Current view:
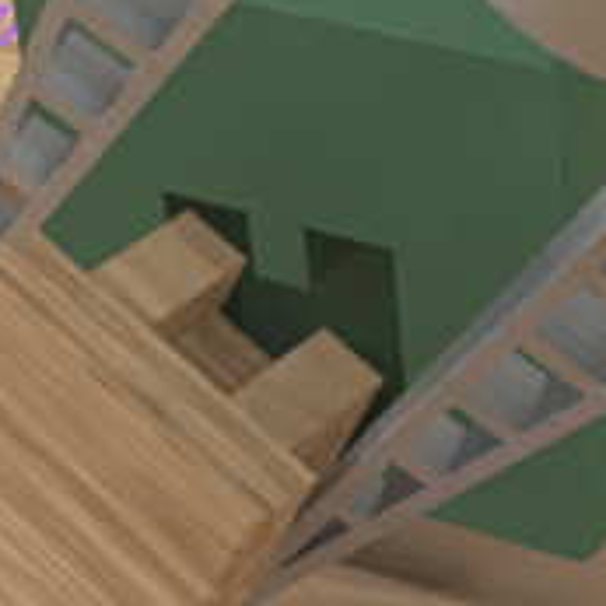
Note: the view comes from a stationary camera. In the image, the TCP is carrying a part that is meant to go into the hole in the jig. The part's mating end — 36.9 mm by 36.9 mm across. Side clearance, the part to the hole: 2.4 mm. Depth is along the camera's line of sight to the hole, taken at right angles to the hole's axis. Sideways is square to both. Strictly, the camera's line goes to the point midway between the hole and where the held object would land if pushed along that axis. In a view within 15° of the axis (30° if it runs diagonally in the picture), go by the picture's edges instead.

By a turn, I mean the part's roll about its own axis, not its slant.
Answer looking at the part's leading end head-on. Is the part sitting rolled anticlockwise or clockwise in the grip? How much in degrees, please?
10 degrees clockwise
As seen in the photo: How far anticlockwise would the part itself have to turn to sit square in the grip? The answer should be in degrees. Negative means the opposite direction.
-10
